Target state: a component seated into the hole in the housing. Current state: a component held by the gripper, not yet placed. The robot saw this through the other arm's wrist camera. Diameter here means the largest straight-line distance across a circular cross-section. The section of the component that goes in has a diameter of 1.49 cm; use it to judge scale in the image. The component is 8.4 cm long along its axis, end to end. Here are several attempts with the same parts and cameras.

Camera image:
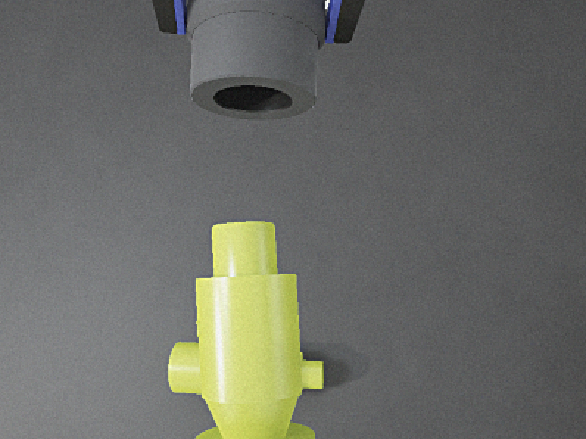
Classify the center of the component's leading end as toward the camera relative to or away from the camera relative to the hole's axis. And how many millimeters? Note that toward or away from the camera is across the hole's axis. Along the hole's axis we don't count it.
7 mm away
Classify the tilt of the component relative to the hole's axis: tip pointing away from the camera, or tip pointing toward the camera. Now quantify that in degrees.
1° toward
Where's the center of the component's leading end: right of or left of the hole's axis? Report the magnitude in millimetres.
1 mm left
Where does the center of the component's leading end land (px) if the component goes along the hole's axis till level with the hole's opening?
[248, 110]
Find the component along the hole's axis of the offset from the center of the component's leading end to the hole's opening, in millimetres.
28

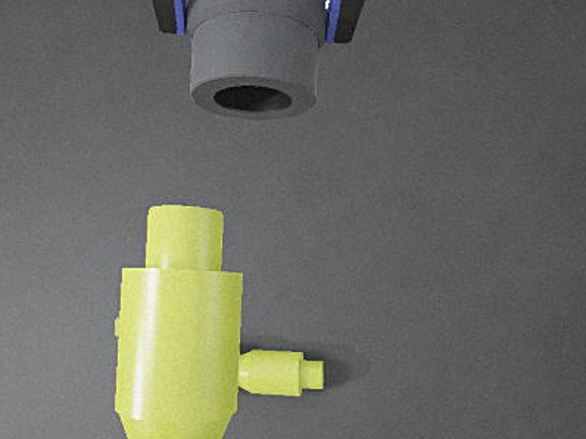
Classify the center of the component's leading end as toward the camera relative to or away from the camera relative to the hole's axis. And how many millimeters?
11 mm toward
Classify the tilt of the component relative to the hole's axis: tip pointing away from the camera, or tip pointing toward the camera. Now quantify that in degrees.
0°
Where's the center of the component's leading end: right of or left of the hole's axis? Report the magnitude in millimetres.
13 mm left
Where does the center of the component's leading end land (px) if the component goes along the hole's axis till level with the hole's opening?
[193, 77]
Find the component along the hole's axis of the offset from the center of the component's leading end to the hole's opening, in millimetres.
28

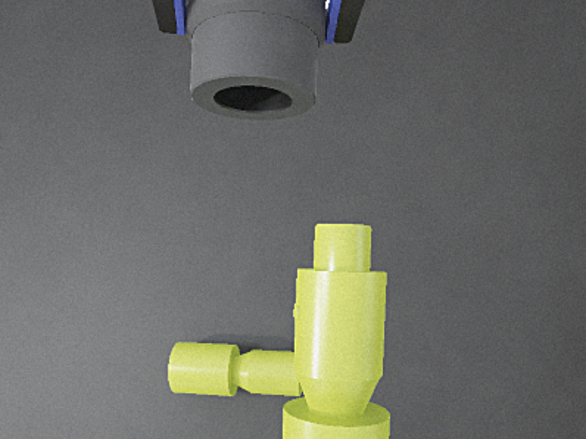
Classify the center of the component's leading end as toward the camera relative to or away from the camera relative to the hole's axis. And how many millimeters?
25 mm away
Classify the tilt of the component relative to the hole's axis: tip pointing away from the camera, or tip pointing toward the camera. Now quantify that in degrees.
4° toward
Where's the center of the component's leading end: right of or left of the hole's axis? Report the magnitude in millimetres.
23 mm right
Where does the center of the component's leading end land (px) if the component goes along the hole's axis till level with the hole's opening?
[346, 135]
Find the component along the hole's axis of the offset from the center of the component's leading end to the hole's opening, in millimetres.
25
